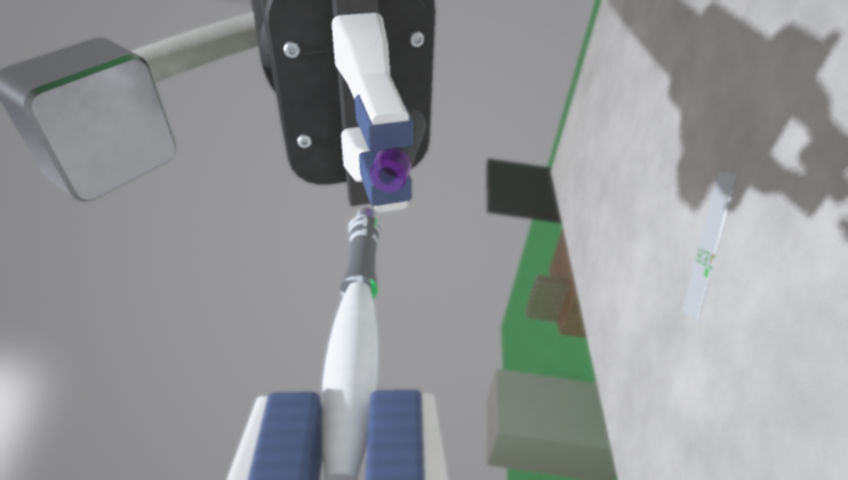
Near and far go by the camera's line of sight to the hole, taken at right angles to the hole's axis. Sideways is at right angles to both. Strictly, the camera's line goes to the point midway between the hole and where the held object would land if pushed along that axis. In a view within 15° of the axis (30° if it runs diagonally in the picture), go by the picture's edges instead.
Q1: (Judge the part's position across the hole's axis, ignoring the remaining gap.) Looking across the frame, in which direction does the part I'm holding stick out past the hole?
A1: To the left.

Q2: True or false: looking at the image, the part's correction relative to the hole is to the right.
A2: True

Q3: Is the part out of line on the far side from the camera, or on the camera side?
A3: On the far side from the camera, 8.2 mm.

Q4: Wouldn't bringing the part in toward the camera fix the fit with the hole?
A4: Yes

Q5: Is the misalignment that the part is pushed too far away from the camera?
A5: Yes

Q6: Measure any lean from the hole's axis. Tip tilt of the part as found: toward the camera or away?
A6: As found, the tip is tilted 5° away from the camera.

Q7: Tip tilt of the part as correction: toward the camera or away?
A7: As correction, the tip should be tilted 5° toward the camera.

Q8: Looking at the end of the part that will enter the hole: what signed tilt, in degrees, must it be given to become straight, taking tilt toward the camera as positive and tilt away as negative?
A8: 5°

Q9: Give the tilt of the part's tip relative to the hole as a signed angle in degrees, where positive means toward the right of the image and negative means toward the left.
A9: -10°

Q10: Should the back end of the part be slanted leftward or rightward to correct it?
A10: It should be slanted leftward.
